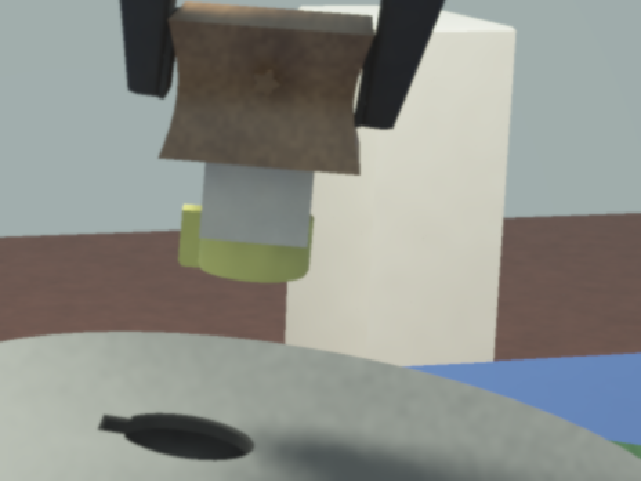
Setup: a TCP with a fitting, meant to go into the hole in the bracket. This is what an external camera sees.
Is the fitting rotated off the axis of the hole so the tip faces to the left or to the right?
right

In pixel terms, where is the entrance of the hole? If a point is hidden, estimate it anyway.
x=186, y=435

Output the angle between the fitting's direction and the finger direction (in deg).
4°

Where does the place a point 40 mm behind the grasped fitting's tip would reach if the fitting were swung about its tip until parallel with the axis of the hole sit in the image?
x=284, y=61

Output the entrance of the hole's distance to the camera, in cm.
35.6 cm

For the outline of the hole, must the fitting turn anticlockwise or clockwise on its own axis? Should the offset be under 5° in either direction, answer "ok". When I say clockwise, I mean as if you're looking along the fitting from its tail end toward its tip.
ok

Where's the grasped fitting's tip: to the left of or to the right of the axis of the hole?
right

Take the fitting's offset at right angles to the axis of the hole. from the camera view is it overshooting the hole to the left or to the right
to the right

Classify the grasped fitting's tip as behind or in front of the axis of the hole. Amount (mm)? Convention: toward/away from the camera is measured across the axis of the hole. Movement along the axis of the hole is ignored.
behind, 17.5 mm

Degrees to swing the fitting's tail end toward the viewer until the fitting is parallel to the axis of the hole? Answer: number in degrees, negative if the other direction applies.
0

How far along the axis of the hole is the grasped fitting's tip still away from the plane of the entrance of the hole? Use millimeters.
29.3 mm

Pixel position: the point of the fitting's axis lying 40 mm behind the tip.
x=271, y=59

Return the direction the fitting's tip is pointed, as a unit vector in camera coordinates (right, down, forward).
[-0.06, 0.96, 0.26]

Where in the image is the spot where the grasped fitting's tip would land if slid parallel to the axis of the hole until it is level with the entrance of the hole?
x=230, y=414

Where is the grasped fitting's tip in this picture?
x=252, y=269
